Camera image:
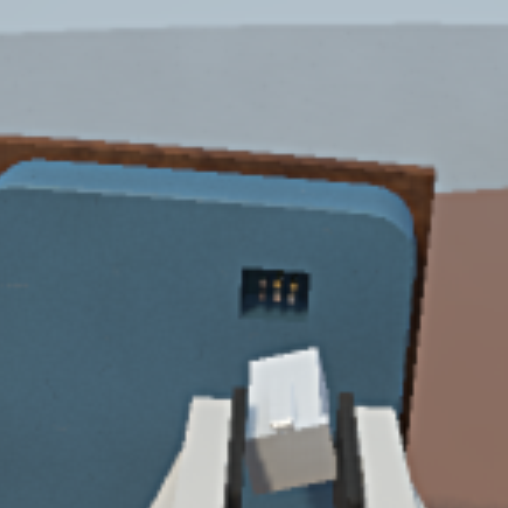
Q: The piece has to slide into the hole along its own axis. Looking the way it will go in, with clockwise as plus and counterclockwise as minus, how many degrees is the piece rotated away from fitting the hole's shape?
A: -16.5°
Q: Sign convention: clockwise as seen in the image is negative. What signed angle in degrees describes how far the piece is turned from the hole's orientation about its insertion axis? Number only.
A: 16.5
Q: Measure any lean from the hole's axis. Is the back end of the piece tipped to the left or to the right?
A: right
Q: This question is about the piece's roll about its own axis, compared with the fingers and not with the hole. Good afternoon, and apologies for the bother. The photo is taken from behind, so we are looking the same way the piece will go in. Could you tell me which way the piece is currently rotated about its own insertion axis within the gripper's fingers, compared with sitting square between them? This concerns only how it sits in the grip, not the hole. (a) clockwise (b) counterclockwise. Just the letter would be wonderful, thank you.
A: b
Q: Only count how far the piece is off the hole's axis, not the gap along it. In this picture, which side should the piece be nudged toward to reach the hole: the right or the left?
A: It should be nudged toward the left.
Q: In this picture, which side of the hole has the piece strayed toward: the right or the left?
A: It has strayed toward the right.
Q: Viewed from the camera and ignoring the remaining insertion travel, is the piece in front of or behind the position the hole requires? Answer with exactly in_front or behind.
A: behind
